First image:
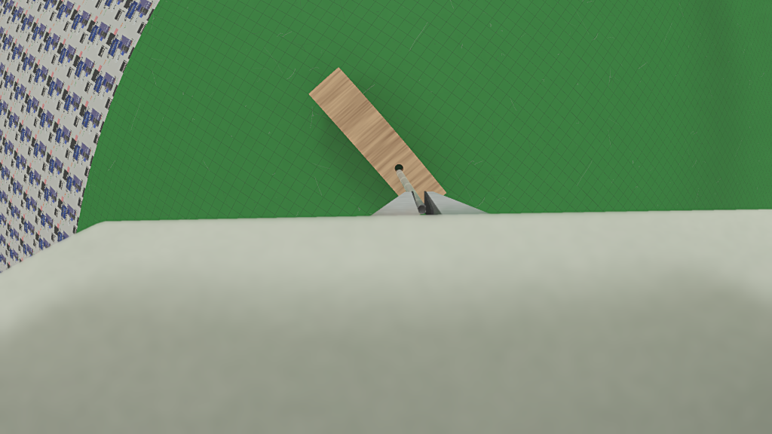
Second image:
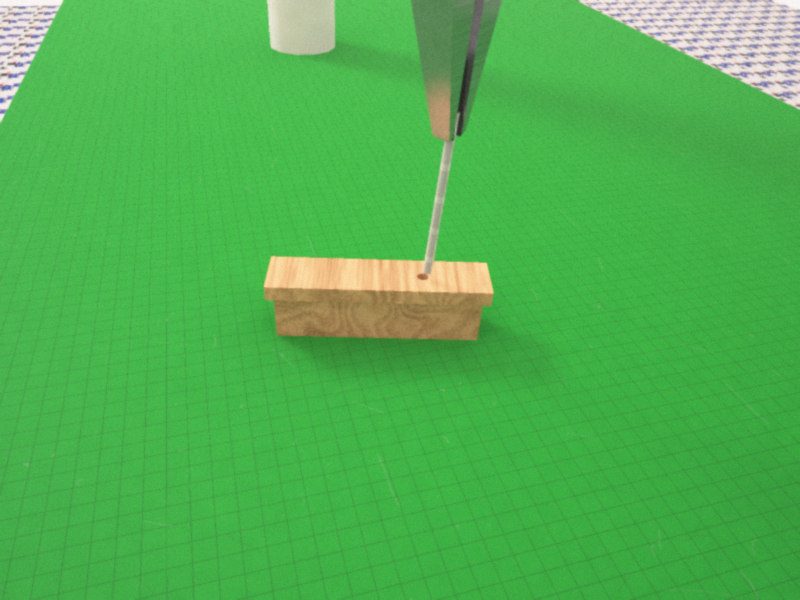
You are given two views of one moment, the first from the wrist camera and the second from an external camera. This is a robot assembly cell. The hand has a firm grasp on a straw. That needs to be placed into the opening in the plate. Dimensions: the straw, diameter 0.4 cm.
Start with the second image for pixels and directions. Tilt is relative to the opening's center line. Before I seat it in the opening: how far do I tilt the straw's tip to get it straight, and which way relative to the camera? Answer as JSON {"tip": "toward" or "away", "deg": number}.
{"tip": "away", "deg": 2.8}
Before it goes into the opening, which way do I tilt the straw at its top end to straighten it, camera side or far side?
Camera side
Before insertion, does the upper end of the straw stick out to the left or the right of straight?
right
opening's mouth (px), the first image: (399, 168)
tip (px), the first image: (399, 172)
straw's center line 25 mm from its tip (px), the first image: (404, 181)
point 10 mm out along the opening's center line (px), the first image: (399, 171)
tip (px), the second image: (427, 272)
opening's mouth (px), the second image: (422, 276)
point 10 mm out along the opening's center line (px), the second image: (424, 258)
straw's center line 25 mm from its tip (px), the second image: (435, 224)
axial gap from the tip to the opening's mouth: 4 mm
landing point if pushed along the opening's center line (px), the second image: (426, 278)
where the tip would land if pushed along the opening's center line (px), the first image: (399, 171)
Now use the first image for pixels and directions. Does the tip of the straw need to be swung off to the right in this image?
Yes.
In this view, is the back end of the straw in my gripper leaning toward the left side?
No
